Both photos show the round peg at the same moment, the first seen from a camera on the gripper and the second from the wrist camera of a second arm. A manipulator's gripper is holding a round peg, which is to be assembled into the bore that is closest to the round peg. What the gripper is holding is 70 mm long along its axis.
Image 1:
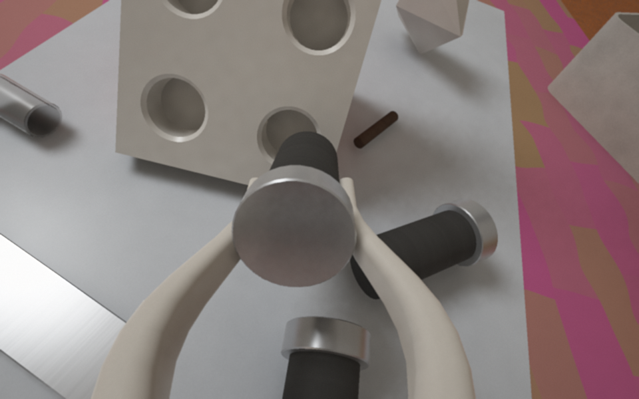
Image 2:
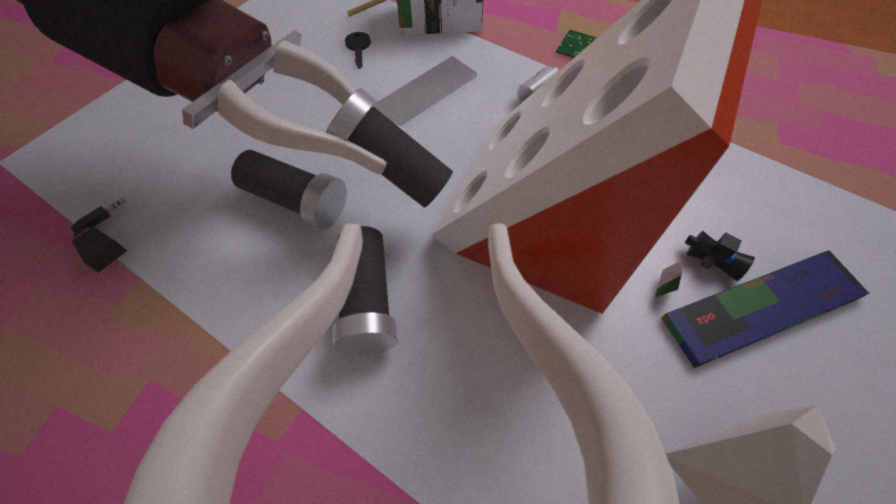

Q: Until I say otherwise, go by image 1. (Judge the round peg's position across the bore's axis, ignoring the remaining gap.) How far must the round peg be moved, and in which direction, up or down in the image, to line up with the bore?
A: 6 mm up
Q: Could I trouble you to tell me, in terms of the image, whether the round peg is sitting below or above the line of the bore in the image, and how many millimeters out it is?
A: Below, 6 mm
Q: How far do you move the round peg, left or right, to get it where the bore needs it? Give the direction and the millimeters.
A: 10 mm left
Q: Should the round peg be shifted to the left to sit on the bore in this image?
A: Yes
